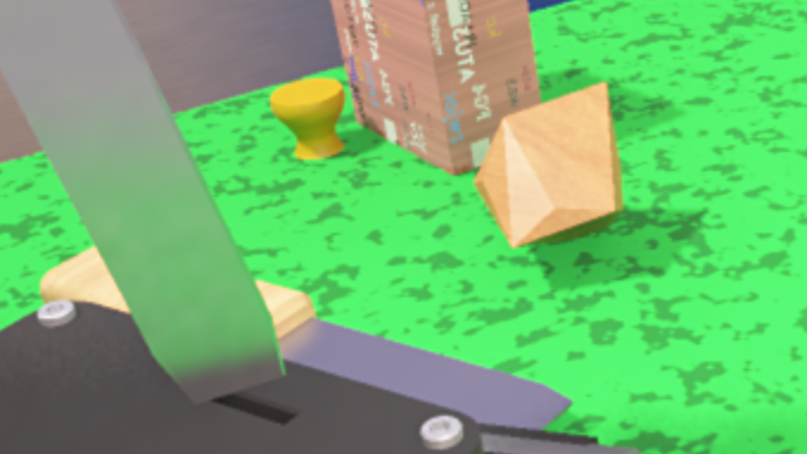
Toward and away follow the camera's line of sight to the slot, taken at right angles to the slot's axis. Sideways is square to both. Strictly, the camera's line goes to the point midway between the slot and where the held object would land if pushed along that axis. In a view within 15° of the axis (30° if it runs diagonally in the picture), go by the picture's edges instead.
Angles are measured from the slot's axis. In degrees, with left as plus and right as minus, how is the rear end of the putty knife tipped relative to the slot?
+10°
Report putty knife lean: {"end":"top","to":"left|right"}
{"end":"top","to":"left"}
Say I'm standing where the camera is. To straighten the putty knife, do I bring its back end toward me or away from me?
Toward
